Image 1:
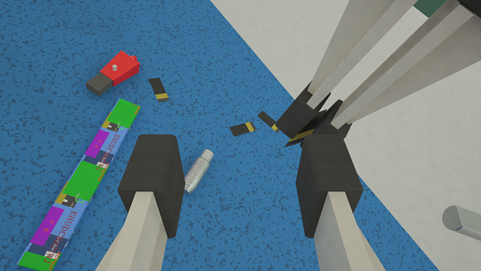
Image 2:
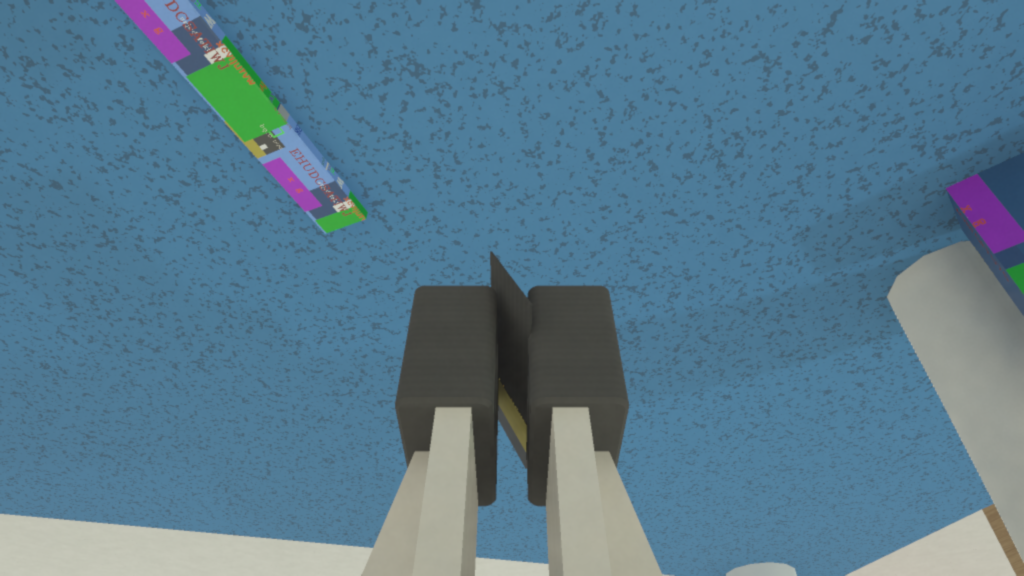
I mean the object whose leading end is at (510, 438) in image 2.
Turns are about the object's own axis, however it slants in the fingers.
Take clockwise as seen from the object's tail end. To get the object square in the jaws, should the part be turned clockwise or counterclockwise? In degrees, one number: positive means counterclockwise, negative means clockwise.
-24
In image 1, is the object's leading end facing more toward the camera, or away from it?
toward
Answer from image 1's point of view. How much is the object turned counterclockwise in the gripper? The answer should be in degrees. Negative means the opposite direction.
-24
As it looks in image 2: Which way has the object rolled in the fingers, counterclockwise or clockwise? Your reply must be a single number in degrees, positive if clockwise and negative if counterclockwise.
-24
